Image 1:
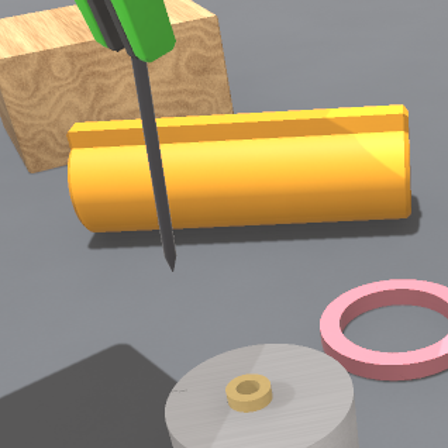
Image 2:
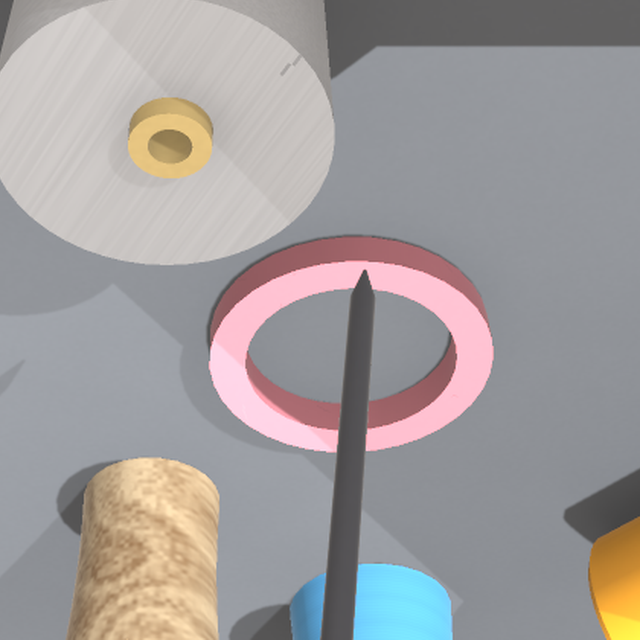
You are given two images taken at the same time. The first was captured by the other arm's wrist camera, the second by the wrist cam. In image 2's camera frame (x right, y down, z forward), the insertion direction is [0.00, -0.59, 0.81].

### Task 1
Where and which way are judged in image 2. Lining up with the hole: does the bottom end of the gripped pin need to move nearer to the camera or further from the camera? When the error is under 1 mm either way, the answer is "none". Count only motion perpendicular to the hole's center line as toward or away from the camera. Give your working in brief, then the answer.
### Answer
Image 2: tip at (364, 270), hole at (170, 146)
Image 1: tip at (172, 271), hole at (248, 387)
Let g be the gap along the axis, d the offset away from image 2's camera, and s the offset to the right in image 2
s ≈ 15.3 mm
In image 2 it looks 8.2 mm out along the axis: 0.64 g + 0.76 d - 0.08 s = 8.2
In image 1 it looks -7.9 mm across the axis (right is positive): 0.87 d - 0.5 s = -7.9
Solving: g = 15.1 mm, d = -0.3 mm
Final answer: none
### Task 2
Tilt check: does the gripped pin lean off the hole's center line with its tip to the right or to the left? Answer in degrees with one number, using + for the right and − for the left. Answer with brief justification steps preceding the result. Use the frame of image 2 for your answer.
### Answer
Tip at (364, 270)
20 mm back along its center line: (347, 501)
If it were straight, that would be at (387, 500)
The difference has a component of 40.0 px to the left
At about 15.96 px/mm, that's 40.0 / 15.96 = 2.5 mm
Its tail end leans asin(2.5 / 20) = 7° that way, so its tip points to the right
Final answer: +7
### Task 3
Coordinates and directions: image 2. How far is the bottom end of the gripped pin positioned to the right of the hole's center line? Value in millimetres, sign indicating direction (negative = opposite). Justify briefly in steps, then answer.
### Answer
Tip at (364, 270), hole at (170, 146)
Gap along the axis ≈ 15.0 mm
Pushed straight in, it lands at (352, 141)
Its miss has a component of 182.3 px to the right
Scale that way ≈ 11.95 px/mm
Offset = 182.3 / 11.95 = 15.3 mm
Final answer: +15.3
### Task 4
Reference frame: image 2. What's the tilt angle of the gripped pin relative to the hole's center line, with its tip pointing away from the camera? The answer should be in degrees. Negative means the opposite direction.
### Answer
-1
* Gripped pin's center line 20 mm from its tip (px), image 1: (153, 149)
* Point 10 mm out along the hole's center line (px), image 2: (164, 229)
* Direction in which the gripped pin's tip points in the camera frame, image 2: [0.13, -0.60, 0.79]
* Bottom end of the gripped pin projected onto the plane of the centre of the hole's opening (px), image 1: (192, 350)
